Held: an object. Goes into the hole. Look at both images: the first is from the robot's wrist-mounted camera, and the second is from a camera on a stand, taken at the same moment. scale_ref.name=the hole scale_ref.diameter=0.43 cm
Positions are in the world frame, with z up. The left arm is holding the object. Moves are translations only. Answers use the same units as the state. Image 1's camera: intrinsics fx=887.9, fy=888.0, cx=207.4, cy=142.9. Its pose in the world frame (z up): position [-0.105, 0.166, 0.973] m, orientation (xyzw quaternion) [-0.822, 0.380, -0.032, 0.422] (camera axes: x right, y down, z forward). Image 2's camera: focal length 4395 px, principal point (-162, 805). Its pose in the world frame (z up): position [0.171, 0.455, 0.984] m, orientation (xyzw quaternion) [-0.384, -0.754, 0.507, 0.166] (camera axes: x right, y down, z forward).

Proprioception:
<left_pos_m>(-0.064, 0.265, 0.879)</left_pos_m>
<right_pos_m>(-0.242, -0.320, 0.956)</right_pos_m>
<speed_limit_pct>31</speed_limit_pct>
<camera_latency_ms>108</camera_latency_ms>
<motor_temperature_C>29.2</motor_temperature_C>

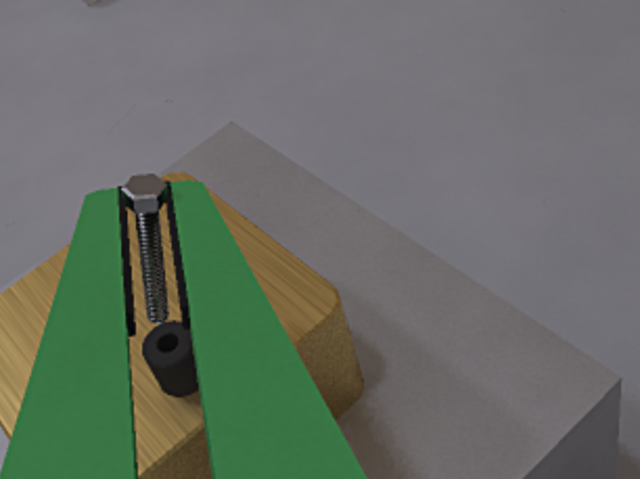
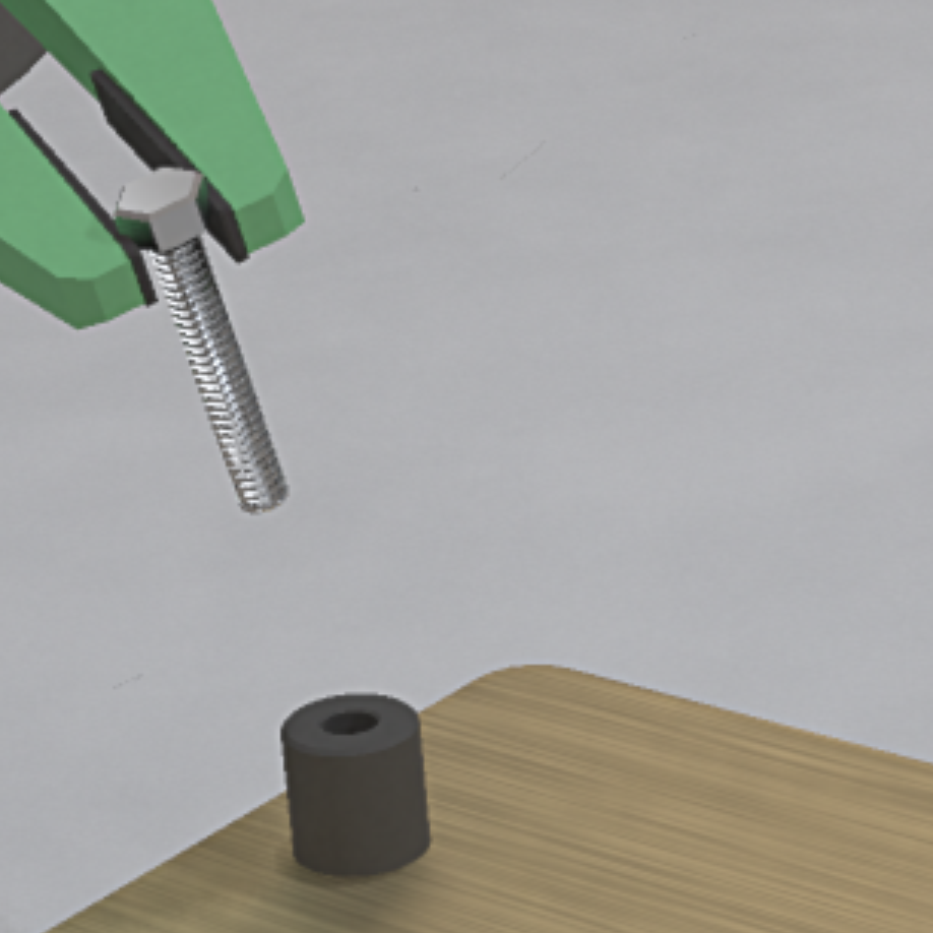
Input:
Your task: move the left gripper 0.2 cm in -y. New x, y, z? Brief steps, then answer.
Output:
Now at (-0.064, 0.265, 0.879)
Move by (0.000, -0.002, 0.000)
x: -0.064 + 0.000 = -0.064
y: 0.265 - 0.002 = 0.263
z: 0.879 + 0.000 = 0.879
Final answer: (-0.064, 0.263, 0.879)
